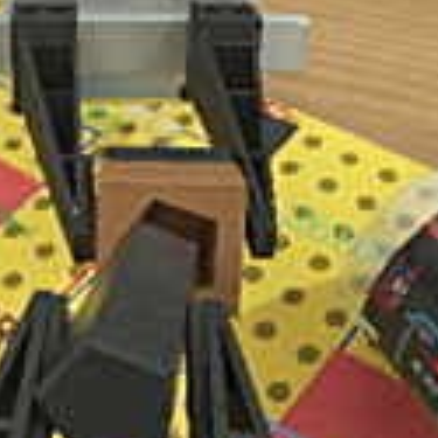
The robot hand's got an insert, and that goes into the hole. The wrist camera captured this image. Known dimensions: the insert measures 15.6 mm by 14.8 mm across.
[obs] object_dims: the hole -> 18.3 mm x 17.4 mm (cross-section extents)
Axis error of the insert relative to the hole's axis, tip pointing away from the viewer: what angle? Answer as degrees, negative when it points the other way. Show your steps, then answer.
Tip at (153, 268)
30 mm back along its center line: (130, 338)
If it were straight, that would be at (155, 340)
The difference has a component of 3.3 px toward the viewer
At about 7.46 px/mm, that's 3.3 / 7.46 = 0.4 mm
Its tail end leans asin(0.4 / 30) = 1° that way, so its tip points away from the viewer
Final answer: 1
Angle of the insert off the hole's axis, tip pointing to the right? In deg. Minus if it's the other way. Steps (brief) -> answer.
Tip at (153, 268)
30 mm back along its center line: (130, 338)
If it were straight, that would be at (155, 340)
The difference has a component of 25.2 px to the left
At about 8.1 px/mm, that's 25.2 / 8.1 = 3.1 mm
Its tail end leans asin(3.1 / 30) = 6° that way, so its tip points to the right
Final answer: 6
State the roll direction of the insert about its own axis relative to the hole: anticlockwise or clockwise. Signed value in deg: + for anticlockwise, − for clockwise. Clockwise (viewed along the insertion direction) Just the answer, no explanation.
-2
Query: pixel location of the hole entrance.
(169, 252)
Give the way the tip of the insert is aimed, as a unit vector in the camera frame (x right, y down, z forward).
[0.12, -0.16, 0.98]
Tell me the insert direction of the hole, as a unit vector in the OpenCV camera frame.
[0.02, -0.17, 0.99]
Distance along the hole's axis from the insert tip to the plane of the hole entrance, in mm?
10.1 mm
